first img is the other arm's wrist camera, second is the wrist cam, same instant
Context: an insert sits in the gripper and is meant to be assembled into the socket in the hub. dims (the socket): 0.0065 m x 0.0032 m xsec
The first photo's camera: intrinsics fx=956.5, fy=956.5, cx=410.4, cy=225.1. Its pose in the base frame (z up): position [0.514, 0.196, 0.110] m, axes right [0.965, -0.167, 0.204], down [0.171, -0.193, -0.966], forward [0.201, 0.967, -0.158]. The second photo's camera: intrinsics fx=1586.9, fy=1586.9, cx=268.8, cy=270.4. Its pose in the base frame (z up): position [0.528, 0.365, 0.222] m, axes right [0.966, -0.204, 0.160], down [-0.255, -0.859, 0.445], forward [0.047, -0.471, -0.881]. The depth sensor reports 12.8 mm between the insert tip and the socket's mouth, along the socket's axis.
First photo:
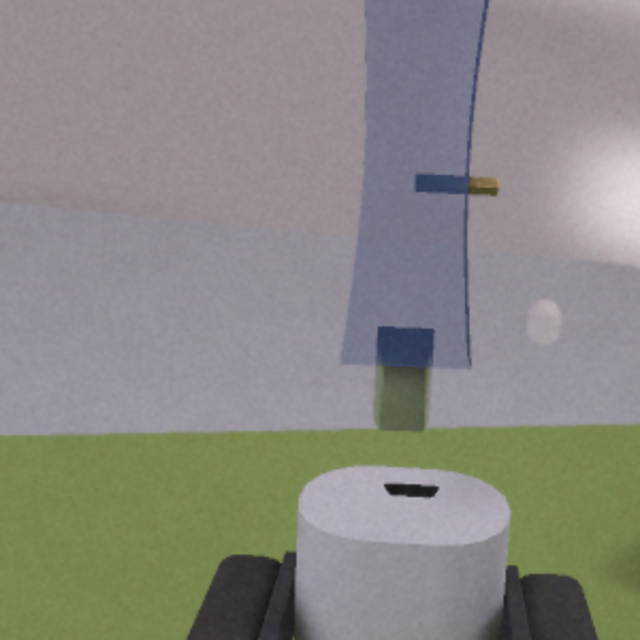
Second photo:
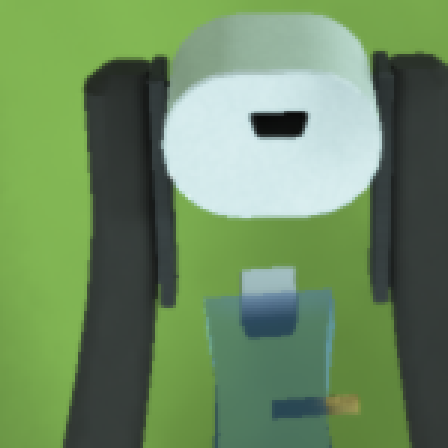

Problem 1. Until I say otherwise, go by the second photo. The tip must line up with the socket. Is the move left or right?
right
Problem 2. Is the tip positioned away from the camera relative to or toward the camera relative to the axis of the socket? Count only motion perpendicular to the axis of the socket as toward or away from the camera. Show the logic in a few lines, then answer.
The second photo: tip at (268, 278), socket at (278, 124)
The first photo: tip at (401, 426), socket at (411, 490)
Let g be the gap along the axis, d the offset away from the second photo's camera, and s the offset to the right in the second photo
s ≈ -1.7 mm
In the second photo it looks 16.0 mm out along the axis: 0.4 g + 0.92 d + 0.01 s = 16.0
In the first photo it looks 6.2 mm out along the axis: 0.9 g - 0.44 d + 0.01 s = 6.2
Solving: g = 12.7 mm, d = 11.9 mm
=> away
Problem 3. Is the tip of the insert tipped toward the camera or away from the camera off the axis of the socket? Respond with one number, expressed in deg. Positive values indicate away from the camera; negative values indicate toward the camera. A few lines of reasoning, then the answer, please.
If it were straight, the insert would be seen about 29° from end-on
It's seen about 29° from end-on
Its back end leans 29 - 29 = 0°
=> 0
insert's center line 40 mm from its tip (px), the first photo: (424, 24)
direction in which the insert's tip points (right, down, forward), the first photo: [-0.06, 0.98, 0.19]
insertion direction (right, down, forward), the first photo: [-0.06, 0.98, 0.19]
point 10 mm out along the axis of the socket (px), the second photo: (280, 163)
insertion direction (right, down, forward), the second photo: [-0.01, -0.48, 0.88]
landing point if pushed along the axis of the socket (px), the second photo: (266, 223)
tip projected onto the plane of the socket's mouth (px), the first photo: (394, 542)
